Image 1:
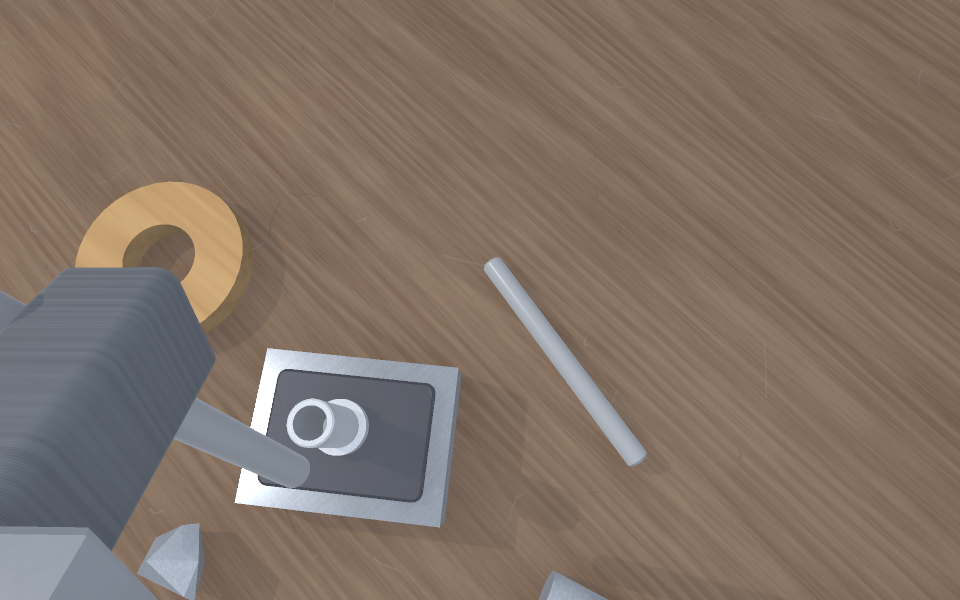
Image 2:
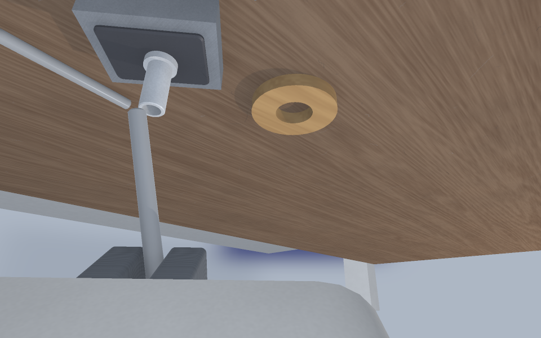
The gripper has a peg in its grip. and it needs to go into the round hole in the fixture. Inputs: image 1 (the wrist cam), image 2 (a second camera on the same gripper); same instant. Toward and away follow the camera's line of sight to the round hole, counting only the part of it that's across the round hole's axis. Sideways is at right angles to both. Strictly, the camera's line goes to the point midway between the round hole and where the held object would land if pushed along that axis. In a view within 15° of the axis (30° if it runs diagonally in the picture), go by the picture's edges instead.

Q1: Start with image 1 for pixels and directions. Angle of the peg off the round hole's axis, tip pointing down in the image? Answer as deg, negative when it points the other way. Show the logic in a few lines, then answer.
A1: Tip at [297, 472]
30 mm back along its center line: [208, 429]
If it were straight, that would be at [230, 480]
The difference has a component of 51.2 px up in the image
At about 6.45 px/mm, that's 51.2 / 6.45 = 7.9 mm
Its tail end leans asin(7.9 / 30) = 15° that way, so its tip points down in the image
Answer: +15

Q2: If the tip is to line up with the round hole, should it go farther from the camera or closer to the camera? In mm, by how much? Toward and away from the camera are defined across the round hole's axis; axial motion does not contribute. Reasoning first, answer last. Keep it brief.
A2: Image 1: tip at [297, 472], round hole at [309, 422]
Image 2: tip at [136, 110], round hole at [151, 110]
Let g be the gap along the axis, d the offset away from image 1's camera, and s the offset downward in image 1
s ≈ 10.6 mm
In image 1 it looks 0.5 mm out along the axis: 0.32 g + 0.94 d - 0.12 s = 0.5
In image 2 it looks 1.4 mm out along the axis: 0.85 g - 0.23 d - 0.48 s = 1.4
Solving: g = 7.5 mm, d = -0.7 mm
Answer: 0.7 mm farther

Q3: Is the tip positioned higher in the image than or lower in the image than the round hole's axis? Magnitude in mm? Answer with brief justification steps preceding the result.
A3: Tip at [297, 472], round hole at [309, 422]
Gap along the axis ≈ 7.5 mm
Pushed straight in, it lands at [308, 471]
Its miss has a component of 48.4 px down in the image
Scale that way ≈ 4.55 px/mm
Offset = 48.4 / 4.55 = 10.6 mm
Answer: 10.6 mm lower

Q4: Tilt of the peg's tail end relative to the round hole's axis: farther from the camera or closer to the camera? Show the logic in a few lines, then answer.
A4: Tip at [297, 472]
30 mm back along its center line: [208, 429]
If it were straight, that would be at [230, 480]
The difference has a component of 33.6 px farther from the camera
At about 6.06 px/mm, that's 33.6 / 6.06 = 5.5 mm
Its tail end leans asin(5.5 / 30) = 11° that way, so its tip points closer to the camera
Answer: farther
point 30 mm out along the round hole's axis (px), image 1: [253, 415]
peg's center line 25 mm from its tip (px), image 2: [143, 171]
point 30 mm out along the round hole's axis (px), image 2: [138, 173]
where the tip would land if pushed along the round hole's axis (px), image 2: [140, 94]

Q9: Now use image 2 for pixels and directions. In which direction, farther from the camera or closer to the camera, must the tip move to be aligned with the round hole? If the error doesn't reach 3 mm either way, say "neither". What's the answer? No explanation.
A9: farther
